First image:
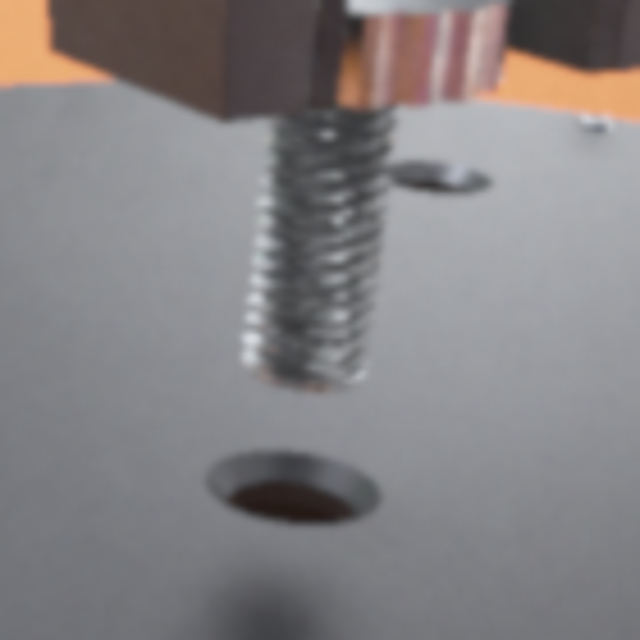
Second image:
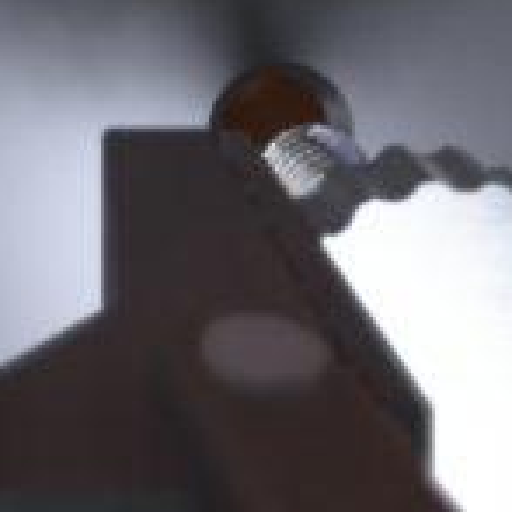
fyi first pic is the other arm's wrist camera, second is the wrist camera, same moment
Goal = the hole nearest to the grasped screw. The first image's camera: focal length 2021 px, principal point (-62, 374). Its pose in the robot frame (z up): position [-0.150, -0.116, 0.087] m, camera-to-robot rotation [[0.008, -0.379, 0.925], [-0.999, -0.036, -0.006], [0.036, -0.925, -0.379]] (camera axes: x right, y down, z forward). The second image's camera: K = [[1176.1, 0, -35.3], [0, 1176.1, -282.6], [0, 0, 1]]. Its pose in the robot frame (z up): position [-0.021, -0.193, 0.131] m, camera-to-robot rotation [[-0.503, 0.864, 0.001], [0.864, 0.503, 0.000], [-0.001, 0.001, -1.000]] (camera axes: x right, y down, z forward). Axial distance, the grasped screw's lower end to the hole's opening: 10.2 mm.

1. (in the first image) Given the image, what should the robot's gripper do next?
It's lined up and straight, so guide it straight in.
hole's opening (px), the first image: (292, 486)
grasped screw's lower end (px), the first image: (303, 370)
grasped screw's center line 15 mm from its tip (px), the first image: (324, 188)
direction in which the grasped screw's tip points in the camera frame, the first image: [-0.04, 0.93, 0.38]
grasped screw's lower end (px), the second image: (312, 177)
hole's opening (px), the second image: (280, 134)
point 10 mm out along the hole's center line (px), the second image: (310, 175)
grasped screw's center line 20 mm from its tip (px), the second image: (394, 289)
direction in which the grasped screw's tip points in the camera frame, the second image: [0.00, 0.00, 1.00]
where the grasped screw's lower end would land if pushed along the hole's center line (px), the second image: (281, 136)
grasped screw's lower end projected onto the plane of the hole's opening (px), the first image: (290, 486)
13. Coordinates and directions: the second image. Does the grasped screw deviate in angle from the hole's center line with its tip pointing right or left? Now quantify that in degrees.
0°
